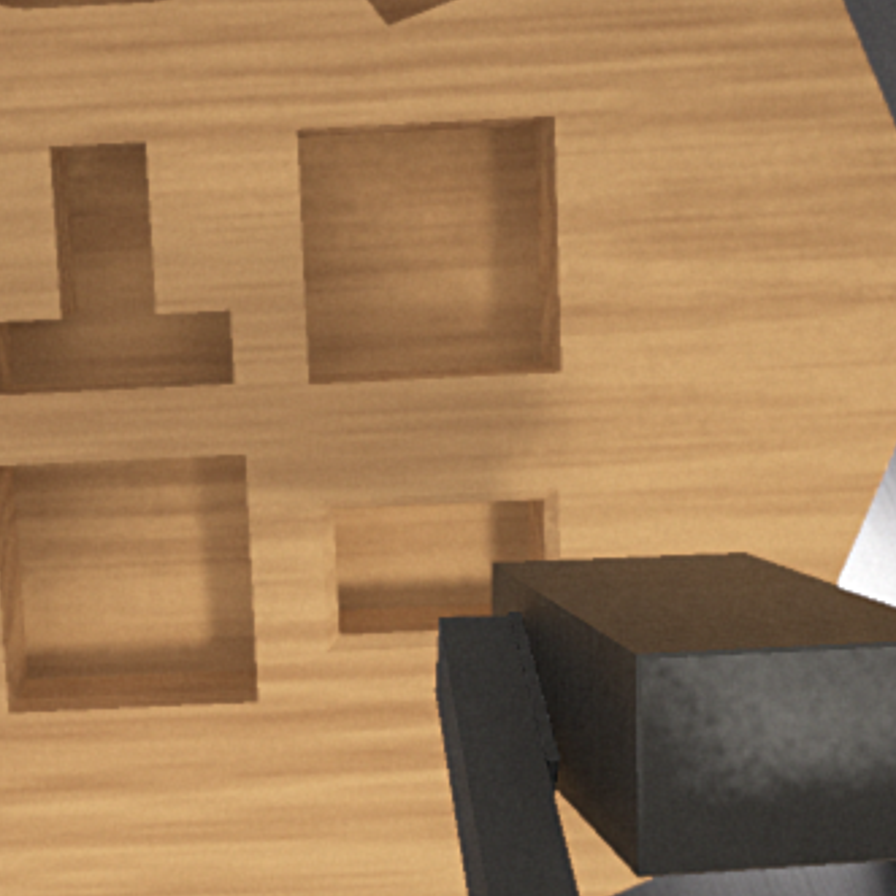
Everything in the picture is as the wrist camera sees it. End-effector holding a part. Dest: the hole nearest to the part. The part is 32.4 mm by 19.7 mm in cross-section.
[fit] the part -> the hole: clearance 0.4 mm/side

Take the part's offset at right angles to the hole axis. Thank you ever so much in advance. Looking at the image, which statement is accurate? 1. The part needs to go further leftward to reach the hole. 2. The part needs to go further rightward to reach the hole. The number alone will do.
1
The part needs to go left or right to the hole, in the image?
Left
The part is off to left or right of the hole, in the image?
Right
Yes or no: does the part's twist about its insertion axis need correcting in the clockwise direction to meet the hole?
No
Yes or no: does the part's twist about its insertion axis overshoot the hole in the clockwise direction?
Yes
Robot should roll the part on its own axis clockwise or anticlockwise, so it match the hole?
anticlockwise
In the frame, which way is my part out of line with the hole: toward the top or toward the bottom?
top
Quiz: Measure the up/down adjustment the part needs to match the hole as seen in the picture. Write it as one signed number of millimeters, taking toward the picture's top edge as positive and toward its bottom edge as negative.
-3.0 mm
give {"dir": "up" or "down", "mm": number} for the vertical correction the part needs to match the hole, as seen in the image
{"dir": "down", "mm": 3.0}
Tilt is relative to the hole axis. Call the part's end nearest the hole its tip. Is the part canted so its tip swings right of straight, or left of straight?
Left
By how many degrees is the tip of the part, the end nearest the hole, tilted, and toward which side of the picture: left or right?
7° to the left
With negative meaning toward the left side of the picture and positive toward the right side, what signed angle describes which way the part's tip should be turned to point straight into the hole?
+7°
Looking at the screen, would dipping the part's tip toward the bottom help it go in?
No
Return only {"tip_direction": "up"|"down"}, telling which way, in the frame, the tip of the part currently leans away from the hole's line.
{"tip_direction": "down"}
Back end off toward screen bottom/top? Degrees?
Toward screen top, 4°
